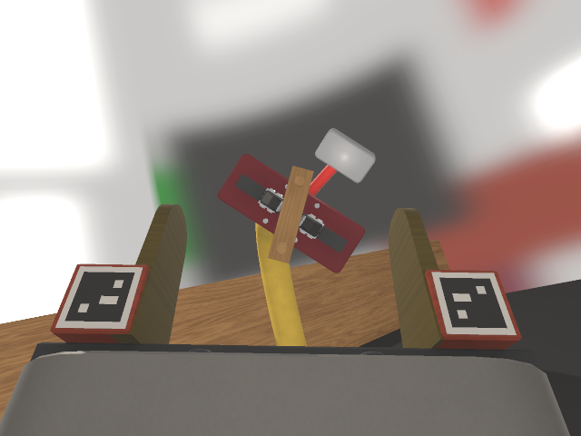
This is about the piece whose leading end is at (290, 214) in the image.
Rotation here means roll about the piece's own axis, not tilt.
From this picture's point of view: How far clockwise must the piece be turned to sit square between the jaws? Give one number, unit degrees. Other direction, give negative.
+17
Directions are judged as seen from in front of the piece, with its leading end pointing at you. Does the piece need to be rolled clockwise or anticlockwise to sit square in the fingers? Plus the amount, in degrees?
clockwise, 17°
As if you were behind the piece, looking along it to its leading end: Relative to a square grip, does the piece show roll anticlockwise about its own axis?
no
